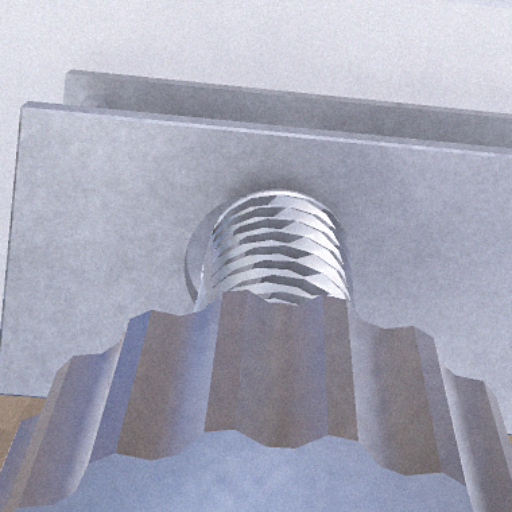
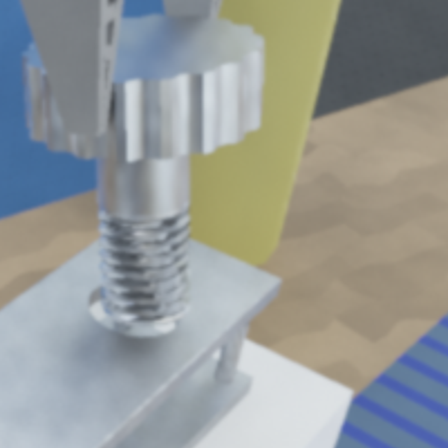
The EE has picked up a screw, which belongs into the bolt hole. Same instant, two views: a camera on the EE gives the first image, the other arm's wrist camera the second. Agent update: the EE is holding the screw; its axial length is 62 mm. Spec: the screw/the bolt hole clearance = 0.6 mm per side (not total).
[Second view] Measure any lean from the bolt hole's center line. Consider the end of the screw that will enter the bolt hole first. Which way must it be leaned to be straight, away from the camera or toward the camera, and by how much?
Away from the camera, 7°
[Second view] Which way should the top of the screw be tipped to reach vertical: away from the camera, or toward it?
toward
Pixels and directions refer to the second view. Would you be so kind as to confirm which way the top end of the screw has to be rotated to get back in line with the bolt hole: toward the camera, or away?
Toward
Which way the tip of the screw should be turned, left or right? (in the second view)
It should be turned to the left.
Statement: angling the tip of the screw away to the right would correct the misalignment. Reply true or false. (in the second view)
false
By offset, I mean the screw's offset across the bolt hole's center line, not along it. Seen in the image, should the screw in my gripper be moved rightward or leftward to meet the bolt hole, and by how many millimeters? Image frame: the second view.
Leftward, 2.6 mm
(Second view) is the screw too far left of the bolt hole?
no
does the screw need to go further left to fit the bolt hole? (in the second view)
yes
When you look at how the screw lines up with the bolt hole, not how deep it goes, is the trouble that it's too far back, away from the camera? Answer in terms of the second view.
No
